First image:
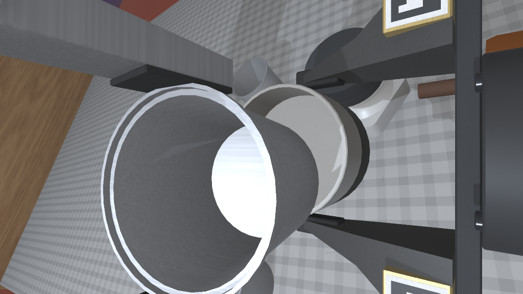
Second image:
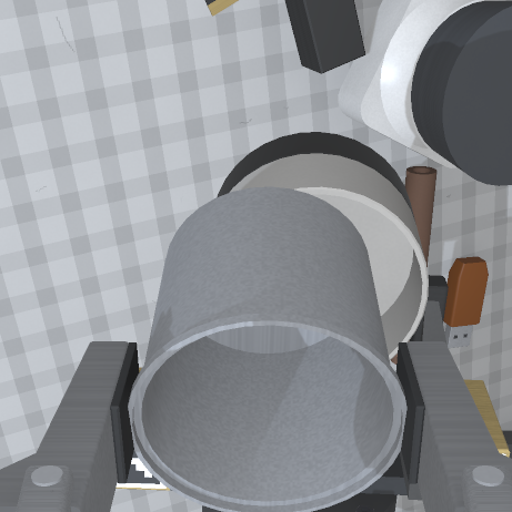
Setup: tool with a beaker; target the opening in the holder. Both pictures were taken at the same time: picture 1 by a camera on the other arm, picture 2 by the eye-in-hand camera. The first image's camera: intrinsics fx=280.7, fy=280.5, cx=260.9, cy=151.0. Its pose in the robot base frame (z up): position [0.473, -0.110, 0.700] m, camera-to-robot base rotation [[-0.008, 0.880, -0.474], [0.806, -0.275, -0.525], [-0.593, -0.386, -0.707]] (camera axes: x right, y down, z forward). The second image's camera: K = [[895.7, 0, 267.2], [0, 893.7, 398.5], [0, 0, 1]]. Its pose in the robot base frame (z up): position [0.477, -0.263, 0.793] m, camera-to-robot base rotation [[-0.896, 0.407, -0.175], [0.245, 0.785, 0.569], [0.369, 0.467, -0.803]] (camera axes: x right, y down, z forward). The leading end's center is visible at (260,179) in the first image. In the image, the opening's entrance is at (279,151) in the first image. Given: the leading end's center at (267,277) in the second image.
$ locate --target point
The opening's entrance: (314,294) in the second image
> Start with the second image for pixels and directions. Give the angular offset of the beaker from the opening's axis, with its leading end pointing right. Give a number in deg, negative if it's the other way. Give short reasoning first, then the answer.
Leading end at (267,277)
30 mm back along its center line: (267,366)
If it were straight, that would be at (264,350)
The difference has a component of 3.0 px right
At about 5.03 px/mm, that's 3.0 / 5.03 = 0.6 mm
Its back end leans asin(0.6 / 30) = 1° that way, so its leading end points left
=> -1

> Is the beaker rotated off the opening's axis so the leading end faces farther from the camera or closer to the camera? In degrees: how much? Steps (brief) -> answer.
If it were straight, the beaker would be seen about 29° from end-on
It's seen about 36° from end-on
Its back end leans 36 - 29 = 7° farther from the camera, so its leading end points closer to the camera
=> 7° closer

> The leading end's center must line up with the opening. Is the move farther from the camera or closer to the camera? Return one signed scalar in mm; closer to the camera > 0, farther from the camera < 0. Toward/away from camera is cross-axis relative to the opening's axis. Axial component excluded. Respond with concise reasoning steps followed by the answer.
The second image: leading end at (267,277), opening at (314,294)
The first image: leading end at (260,179), opening at (279,151)
Let g be the gap along the axis, d the offset away from the second image's camera, and s the offset to the right in the second image
s ≈ -10.7 mm
In the second image it looks -4.4 mm out along the axis: 0.49 g + 0.87 d + 0.04 s = -4.4
In the first image it looks 7.4 mm out along the axis: 0.49 g - 0.87 d + 0.04 s = 7.4
Solving: g = 3.9 mm, d = -6.8 mm
=> -6.8
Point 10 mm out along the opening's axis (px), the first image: (265,151)
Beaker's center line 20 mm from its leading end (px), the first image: (233,183)
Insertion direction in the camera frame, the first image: [0.55, 0.00, 0.84]
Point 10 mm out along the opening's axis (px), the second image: (315,317)
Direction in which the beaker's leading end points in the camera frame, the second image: [0.00, -0.70, 0.72]
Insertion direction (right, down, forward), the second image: [0.02, -0.59, 0.81]
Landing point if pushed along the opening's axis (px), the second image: (267,268)
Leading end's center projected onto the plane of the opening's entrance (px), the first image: (265,178)
